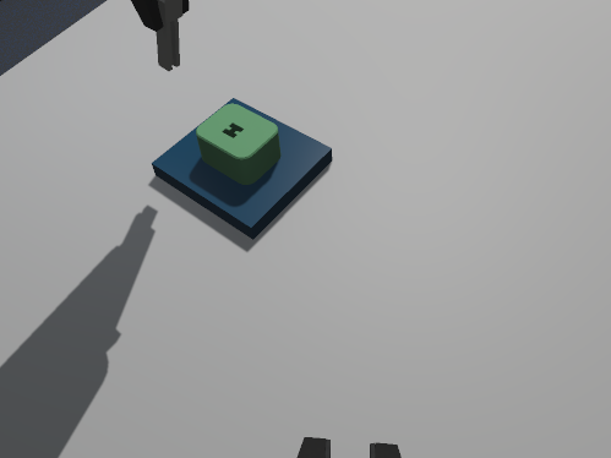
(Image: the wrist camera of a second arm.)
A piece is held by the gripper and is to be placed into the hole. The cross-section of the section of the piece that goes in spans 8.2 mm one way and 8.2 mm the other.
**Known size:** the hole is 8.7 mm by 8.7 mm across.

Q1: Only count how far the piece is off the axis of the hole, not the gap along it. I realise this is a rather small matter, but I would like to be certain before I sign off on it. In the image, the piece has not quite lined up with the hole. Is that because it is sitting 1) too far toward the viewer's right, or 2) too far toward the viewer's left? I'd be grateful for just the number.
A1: 2

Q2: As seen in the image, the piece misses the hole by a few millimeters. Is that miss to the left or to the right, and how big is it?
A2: To the left, 26.1 mm

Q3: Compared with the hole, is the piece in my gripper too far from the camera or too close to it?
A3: It's too far from the camera.

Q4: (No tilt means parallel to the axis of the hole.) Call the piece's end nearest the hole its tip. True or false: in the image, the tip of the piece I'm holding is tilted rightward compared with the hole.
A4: False

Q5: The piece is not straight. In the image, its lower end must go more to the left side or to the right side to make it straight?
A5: right
